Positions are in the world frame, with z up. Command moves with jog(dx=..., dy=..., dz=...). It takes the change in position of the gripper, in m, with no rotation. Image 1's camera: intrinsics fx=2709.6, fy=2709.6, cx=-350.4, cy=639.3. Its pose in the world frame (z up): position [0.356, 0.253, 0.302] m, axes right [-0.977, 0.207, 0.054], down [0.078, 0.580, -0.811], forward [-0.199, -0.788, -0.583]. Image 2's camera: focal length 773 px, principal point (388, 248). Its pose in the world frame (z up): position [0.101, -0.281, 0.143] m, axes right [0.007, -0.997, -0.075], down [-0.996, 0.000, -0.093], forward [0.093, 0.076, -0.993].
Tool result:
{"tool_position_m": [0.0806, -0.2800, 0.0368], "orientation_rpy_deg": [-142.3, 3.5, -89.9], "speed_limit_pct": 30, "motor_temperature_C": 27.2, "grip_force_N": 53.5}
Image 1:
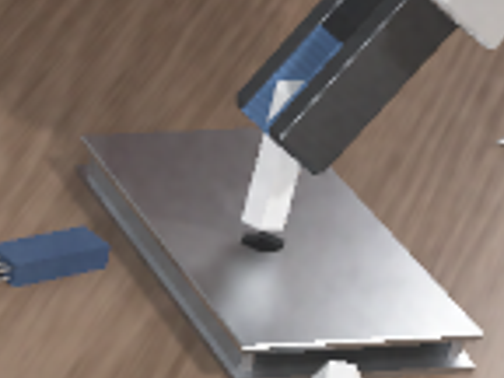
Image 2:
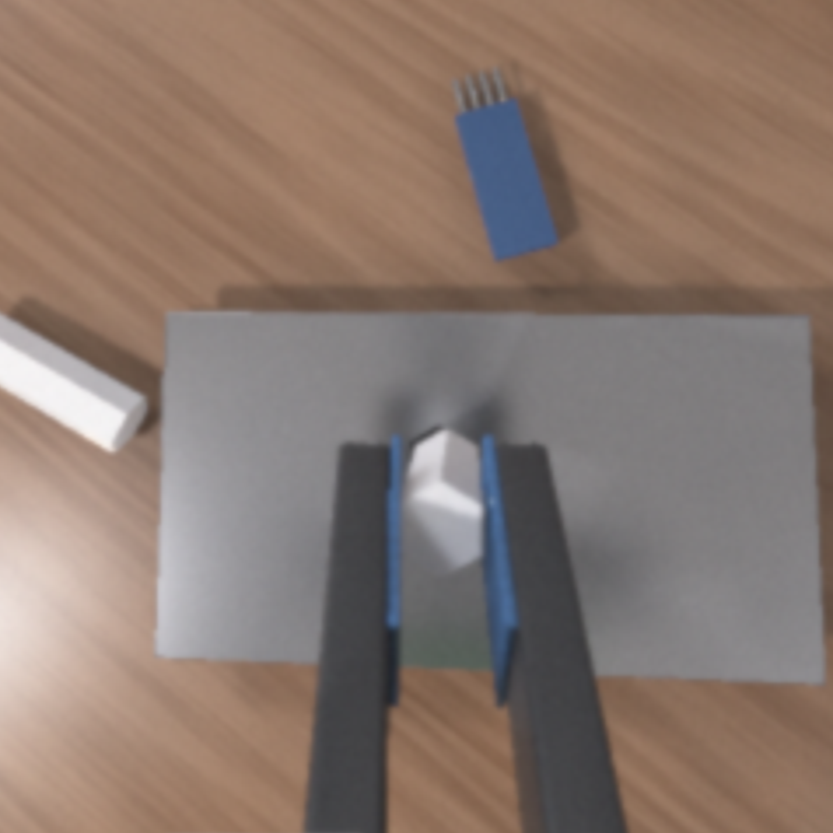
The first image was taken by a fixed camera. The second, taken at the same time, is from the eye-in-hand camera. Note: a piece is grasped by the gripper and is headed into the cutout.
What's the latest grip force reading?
53.5 N
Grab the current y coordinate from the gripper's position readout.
-0.2800 m
